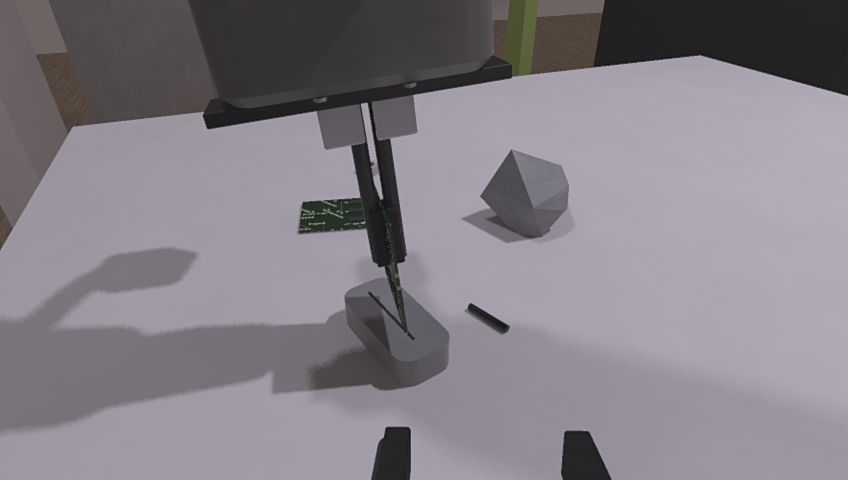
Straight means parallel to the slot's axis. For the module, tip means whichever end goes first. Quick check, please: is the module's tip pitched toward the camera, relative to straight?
Yes
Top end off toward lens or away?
away
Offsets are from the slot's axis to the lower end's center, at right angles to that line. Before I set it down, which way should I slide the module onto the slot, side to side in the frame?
Left
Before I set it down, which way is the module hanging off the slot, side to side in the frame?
Right
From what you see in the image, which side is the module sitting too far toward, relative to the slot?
The right
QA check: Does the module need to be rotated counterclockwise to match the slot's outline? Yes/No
Yes
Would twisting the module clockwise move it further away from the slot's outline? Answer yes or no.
Yes
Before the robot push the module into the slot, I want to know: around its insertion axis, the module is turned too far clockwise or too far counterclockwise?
Too far clockwise
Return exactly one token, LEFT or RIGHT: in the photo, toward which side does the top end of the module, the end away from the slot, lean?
LEFT
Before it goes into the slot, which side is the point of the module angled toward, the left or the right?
It's angled toward the right.
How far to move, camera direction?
6.7 mm away from the camera.
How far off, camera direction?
6.7 mm too close to the camera.
